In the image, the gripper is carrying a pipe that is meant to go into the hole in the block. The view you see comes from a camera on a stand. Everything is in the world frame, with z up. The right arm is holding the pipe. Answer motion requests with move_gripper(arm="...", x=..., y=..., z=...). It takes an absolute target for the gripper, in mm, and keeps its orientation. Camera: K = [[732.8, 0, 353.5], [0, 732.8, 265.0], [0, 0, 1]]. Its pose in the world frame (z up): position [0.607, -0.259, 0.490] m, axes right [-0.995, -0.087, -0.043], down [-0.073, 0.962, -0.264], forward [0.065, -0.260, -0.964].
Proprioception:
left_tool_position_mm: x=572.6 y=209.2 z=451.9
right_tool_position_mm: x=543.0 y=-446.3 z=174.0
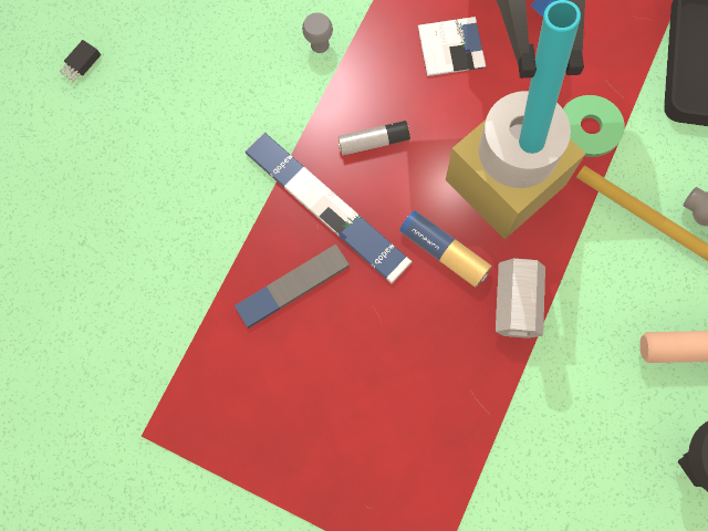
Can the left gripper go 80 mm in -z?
move_gripper(arm="left", x=572.6, y=209.2, z=371.9)
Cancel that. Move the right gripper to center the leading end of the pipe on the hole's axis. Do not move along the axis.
move_gripper(arm="right", x=548.3, y=-455.3, z=174.0)
